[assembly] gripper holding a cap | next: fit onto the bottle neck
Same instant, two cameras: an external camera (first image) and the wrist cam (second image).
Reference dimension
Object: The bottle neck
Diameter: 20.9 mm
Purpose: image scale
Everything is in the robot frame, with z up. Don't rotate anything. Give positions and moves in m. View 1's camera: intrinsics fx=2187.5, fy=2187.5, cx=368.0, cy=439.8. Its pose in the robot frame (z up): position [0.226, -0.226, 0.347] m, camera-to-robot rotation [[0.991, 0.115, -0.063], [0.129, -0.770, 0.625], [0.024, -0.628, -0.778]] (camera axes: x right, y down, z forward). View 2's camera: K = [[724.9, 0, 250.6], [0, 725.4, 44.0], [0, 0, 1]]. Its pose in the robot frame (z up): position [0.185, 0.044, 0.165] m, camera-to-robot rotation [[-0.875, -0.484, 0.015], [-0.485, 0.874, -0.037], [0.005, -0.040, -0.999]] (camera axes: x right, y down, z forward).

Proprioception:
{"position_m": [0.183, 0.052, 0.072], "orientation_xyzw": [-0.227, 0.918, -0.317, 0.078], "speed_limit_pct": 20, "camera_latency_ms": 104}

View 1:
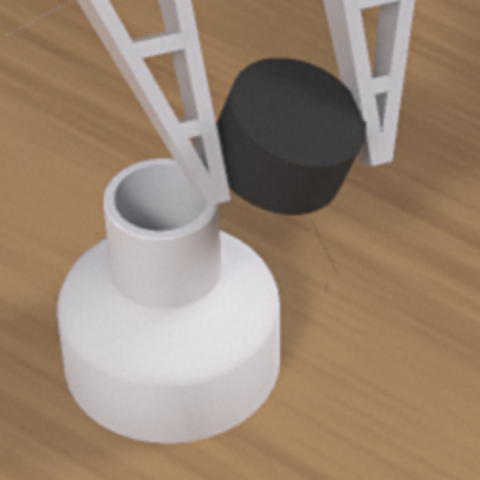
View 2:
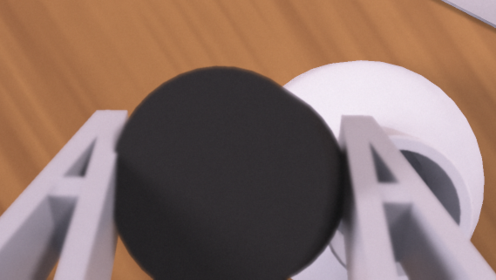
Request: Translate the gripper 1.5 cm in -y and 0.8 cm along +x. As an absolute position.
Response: [0.191, 0.037, 0.072]

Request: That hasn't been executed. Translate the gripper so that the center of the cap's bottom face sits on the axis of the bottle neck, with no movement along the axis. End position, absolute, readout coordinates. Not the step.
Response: [0.163, 0.047, 0.072]
